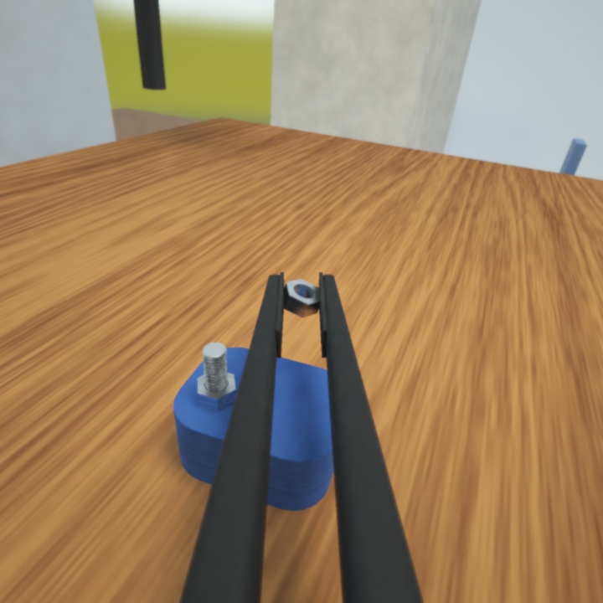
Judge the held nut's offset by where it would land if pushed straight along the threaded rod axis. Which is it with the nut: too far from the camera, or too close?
Too far from the camera, 15 mm.
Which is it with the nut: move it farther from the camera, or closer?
Move it closer to the camera, 15 mm.
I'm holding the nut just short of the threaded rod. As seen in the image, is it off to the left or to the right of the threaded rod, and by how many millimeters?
To the right, 22 mm
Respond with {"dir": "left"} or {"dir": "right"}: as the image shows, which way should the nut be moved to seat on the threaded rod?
{"dir": "left"}
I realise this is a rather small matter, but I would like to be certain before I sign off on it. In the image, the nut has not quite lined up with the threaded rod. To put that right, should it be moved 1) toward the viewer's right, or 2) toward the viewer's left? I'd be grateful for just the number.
2
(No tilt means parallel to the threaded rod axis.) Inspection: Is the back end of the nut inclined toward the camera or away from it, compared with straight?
The back end is inclined 5° toward the camera.
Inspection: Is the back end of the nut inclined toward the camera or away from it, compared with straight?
The back end is inclined 5° toward the camera.
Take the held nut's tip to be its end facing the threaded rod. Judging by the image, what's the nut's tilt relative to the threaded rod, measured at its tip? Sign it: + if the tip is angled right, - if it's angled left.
-14°
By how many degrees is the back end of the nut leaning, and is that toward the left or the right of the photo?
14°, toward the right.
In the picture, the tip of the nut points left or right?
left
